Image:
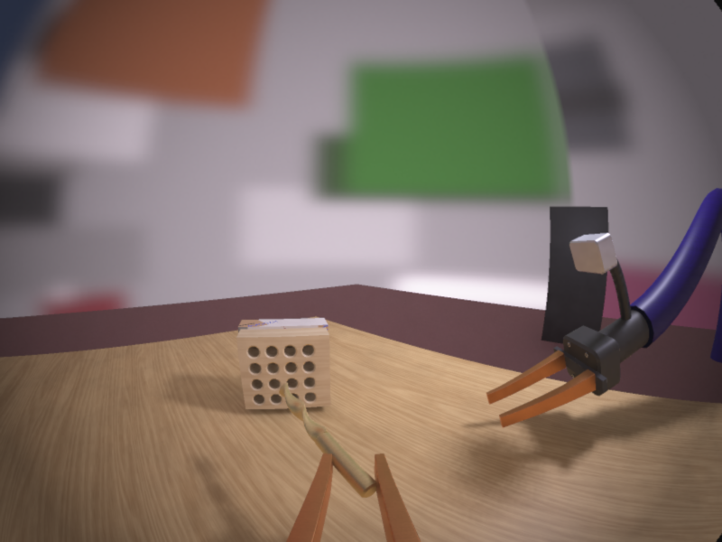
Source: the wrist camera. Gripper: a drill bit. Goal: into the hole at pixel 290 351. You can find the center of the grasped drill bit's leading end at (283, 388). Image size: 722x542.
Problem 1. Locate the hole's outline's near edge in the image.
(289, 345)
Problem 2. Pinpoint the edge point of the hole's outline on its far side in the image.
(290, 356)
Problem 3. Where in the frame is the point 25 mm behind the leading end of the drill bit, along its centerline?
(297, 407)
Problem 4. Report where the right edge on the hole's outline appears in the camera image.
(295, 351)
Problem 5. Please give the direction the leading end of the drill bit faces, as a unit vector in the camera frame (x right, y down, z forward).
[-0.58, -0.22, 0.78]
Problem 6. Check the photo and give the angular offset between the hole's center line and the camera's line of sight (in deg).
21.2 degrees
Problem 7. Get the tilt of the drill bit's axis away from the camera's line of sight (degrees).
41.8 degrees
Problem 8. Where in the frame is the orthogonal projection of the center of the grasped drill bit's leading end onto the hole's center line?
(293, 389)
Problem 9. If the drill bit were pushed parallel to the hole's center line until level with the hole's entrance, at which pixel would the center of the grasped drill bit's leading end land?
(282, 350)
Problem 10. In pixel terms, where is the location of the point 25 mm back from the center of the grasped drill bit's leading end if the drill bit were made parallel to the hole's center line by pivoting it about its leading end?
(283, 405)
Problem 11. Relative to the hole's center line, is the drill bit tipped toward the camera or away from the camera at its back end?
away
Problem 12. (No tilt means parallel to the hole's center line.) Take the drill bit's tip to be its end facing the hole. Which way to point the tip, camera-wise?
Away from the camera.
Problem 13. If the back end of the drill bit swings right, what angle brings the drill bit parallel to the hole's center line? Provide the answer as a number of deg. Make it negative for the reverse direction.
-22.3
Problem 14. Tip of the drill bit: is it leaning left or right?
Left.
